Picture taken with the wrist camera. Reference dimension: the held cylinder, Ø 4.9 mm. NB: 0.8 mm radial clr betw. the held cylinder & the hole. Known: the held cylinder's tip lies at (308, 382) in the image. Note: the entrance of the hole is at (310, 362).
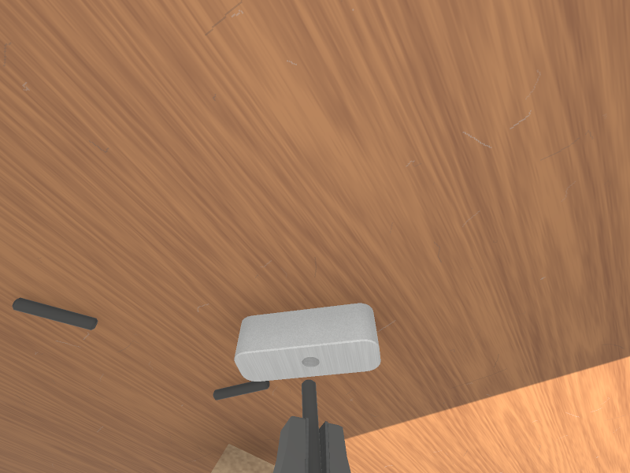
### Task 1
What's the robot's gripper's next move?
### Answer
Tilt the held cylinder's back end 4° to the left, pivoting on its tip. Move the held cylinder 0.7 mm to the right and 4.7 mm away from the viewer. Then slide it straight in.
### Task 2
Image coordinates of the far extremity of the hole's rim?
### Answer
(310, 367)
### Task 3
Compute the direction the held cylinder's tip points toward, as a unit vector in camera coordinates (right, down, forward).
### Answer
[-0.05, -0.64, 0.77]
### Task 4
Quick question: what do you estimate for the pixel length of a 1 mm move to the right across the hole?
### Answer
2.7
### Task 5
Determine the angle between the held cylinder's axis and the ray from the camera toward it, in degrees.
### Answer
61
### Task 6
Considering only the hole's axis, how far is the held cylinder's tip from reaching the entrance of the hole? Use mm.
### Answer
10.7 mm
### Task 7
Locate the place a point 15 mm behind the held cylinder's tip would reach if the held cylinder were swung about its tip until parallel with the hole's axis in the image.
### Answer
(307, 427)
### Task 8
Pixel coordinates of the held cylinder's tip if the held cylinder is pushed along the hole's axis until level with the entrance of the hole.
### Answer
(309, 354)
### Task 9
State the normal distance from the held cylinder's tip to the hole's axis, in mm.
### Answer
4.7
